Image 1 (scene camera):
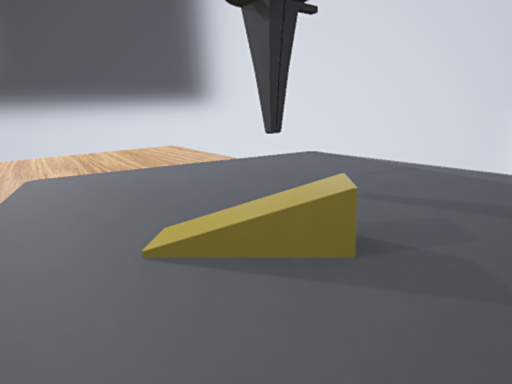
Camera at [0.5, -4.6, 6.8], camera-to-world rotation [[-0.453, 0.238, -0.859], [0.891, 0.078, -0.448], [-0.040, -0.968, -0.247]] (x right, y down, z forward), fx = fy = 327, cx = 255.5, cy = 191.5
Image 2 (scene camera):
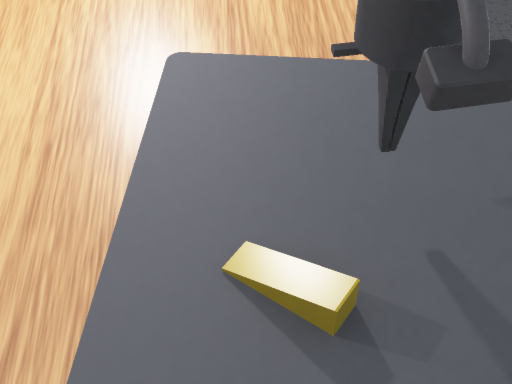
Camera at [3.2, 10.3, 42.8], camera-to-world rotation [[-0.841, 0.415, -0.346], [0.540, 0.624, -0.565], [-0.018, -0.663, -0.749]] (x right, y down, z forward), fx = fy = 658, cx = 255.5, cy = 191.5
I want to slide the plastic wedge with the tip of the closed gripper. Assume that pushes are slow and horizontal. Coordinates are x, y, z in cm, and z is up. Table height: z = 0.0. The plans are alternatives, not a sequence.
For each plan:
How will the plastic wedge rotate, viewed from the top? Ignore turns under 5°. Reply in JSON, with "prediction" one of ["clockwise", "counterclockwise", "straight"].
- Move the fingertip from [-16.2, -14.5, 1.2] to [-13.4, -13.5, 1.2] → {"prediction": "counterclockwise"}
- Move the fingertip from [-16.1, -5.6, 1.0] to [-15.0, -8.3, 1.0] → {"prediction": "straight"}
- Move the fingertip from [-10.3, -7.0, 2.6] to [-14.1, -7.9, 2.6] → {"prediction": "counterclockwise"}
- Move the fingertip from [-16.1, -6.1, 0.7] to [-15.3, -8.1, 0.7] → {"prediction": "straight"}
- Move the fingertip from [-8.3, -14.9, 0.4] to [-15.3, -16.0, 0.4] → {"prediction": "clockwise"}
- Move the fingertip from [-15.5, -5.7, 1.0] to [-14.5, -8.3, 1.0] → {"prediction": "straight"}
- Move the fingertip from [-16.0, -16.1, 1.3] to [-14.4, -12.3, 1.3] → {"prediction": "counterclockwise"}
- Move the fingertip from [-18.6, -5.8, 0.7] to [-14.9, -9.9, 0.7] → {"prediction": "straight"}
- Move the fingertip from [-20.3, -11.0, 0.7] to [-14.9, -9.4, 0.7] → {"prediction": "clockwise"}
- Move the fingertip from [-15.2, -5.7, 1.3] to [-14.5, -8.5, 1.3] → {"prediction": "straight"}
